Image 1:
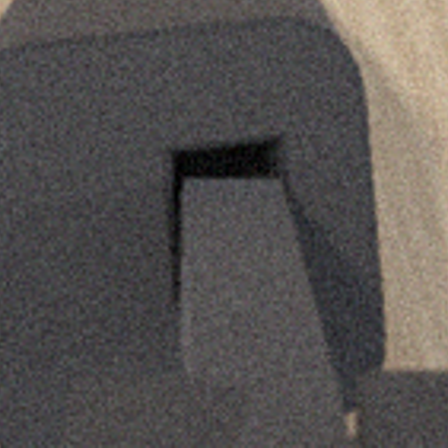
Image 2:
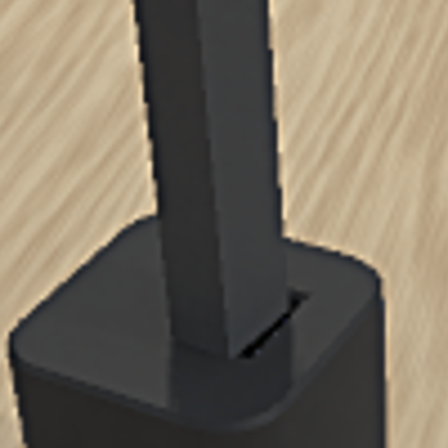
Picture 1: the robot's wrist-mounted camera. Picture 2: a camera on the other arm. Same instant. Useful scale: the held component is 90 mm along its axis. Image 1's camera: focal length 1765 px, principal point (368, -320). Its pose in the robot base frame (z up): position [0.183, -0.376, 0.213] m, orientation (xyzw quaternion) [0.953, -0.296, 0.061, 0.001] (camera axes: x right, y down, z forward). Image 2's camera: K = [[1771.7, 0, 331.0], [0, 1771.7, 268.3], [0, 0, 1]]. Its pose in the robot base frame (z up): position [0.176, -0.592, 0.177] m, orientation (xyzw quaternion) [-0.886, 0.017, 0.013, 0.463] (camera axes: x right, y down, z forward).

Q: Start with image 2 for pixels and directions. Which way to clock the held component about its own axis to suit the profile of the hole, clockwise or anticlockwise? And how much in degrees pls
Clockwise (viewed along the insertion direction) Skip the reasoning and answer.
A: Anticlockwise, 6°
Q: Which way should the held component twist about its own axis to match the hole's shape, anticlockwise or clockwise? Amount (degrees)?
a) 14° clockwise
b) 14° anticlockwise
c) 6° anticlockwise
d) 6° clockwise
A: c
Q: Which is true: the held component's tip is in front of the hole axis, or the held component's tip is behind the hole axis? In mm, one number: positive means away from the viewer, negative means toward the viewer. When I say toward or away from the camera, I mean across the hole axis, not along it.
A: -1.9
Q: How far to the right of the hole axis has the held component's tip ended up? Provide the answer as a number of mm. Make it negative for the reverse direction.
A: -1.4
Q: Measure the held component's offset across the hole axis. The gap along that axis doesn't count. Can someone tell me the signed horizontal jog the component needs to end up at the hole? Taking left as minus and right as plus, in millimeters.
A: +1.4 mm
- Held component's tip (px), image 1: (231, 246)
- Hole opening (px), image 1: (229, 220)
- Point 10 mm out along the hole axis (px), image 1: (234, 251)
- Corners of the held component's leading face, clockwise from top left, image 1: (183, 180), (281, 179), (278, 312), (180, 313)
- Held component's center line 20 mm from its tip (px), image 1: (240, 316)
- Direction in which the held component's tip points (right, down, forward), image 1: [-0.12, 0.03, 0.99]
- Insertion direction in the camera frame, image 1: [-0.12, 0.03, 0.99]
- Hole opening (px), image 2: (241, 314)
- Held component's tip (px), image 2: (230, 323)
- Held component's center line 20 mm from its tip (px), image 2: (218, 184)
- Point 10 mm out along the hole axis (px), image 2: (235, 246)
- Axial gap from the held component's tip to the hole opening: 0.1 mm
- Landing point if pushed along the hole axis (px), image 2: (230, 324)
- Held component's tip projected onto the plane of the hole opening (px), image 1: (231, 245)
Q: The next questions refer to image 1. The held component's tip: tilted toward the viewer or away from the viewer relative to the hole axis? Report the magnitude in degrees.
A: 0°
